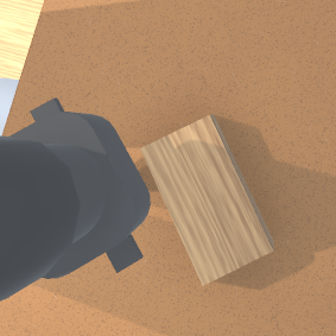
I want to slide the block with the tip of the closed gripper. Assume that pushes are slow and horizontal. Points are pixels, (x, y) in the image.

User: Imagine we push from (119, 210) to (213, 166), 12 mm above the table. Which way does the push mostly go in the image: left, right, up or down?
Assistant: right

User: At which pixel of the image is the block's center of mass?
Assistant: (208, 196)

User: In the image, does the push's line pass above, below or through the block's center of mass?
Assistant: Above it

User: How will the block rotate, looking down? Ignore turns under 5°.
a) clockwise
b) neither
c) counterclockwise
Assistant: a
